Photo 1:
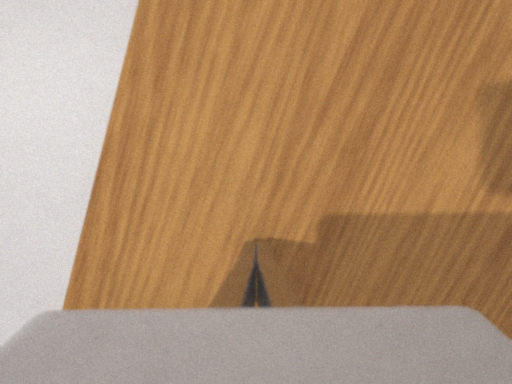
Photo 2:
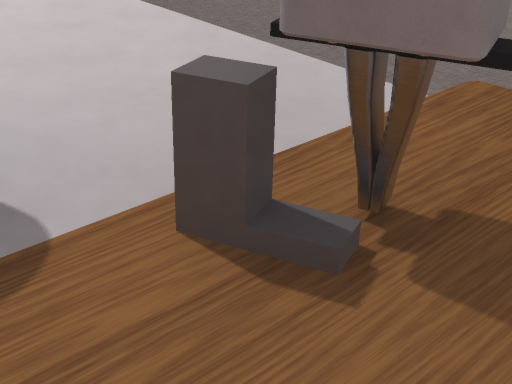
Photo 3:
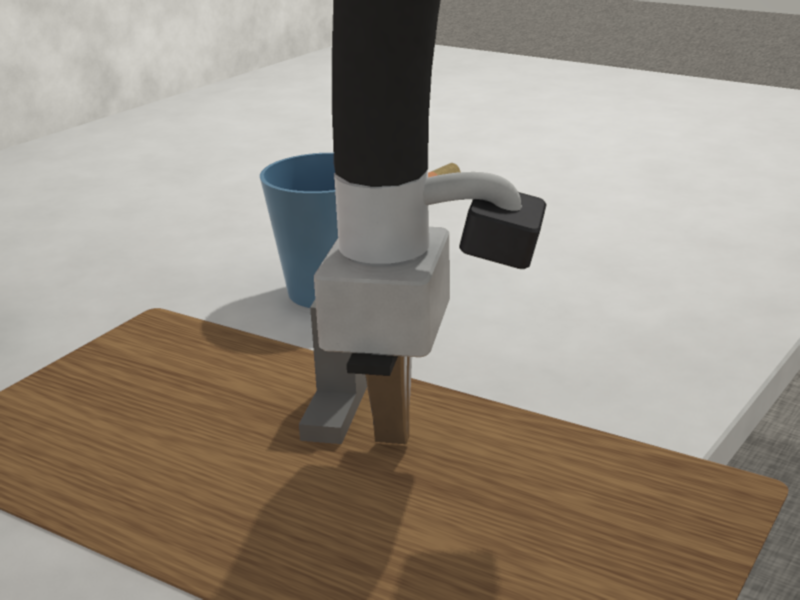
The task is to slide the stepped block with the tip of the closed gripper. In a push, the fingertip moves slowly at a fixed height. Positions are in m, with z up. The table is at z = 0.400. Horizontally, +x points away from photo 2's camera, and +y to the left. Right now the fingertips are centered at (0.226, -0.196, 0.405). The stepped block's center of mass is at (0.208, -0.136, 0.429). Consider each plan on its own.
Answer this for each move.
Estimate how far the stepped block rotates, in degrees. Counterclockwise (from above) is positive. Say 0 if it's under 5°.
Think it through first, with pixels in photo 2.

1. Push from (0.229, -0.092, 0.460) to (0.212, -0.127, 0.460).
Center of mass: (237, 166)
Path: (130, 74) to (214, 89)
The line of the push goes through the center of mass.
That leaves almost no lever to turn it.
Answer: 0

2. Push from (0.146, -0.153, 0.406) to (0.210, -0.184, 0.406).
Center of mass: (237, 166)
Path: (283, 307) to (350, 217)
Looking along the push, its line passes 0.042 m right of the center of mass.
Pushing on the right turns it counterclockwise.
Answer: 46
